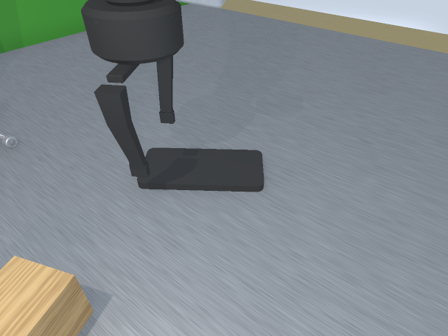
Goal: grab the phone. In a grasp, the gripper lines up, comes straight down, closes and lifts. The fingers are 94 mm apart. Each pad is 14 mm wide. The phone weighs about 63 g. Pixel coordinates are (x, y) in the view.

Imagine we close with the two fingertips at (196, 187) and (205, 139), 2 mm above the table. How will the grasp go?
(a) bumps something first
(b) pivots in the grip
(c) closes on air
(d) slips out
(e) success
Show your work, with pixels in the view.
Way in: a finger hits the phone at (202, 183).
Answer: a
